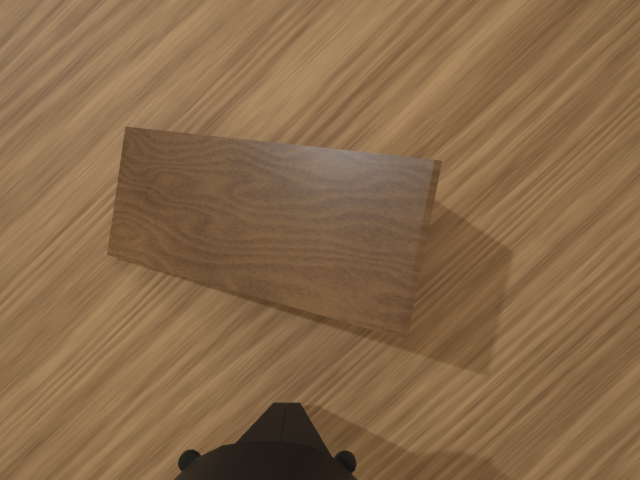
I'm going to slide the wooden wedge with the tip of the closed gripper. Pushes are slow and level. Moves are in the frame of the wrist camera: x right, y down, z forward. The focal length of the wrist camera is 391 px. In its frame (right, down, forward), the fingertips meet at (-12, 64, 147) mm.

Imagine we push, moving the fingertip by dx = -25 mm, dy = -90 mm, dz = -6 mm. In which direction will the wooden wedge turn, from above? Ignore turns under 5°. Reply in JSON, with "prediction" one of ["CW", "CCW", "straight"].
{"prediction": "CW"}

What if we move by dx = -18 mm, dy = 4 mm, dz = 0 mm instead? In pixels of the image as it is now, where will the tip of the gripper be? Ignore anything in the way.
(239, 420)

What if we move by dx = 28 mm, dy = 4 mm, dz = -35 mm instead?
(374, 479)

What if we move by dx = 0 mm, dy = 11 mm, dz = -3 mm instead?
(286, 445)

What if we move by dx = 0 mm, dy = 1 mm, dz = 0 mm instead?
(287, 412)
